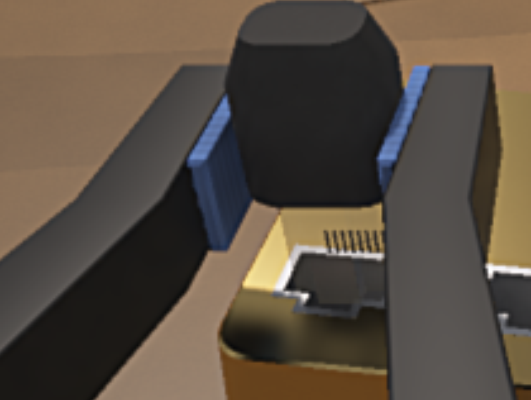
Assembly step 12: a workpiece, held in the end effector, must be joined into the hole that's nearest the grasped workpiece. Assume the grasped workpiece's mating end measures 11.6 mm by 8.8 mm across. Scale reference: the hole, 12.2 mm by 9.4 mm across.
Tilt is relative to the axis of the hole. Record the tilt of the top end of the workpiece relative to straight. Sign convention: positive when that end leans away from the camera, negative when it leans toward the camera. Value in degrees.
2°

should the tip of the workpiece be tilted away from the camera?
yes

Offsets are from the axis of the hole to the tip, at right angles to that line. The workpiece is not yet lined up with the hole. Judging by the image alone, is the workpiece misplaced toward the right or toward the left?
Toward the right

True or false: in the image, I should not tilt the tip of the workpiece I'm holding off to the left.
False

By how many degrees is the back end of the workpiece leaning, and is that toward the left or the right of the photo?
5°, toward the left.

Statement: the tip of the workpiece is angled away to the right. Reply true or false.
true

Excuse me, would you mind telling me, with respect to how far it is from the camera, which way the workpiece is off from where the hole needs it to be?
Too near the camera
